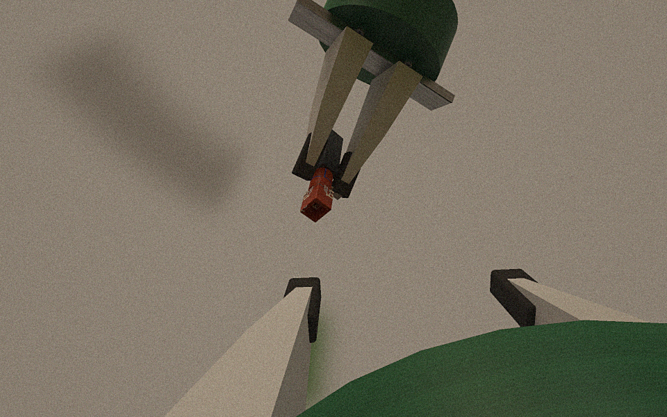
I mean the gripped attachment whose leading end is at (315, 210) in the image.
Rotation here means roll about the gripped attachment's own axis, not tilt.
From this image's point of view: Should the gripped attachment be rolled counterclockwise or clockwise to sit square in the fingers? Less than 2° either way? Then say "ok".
Counterclockwise
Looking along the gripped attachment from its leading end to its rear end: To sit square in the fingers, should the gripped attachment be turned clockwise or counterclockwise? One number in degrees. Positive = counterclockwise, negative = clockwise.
11
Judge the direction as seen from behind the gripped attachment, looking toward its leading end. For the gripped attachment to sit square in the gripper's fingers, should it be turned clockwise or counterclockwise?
Clockwise
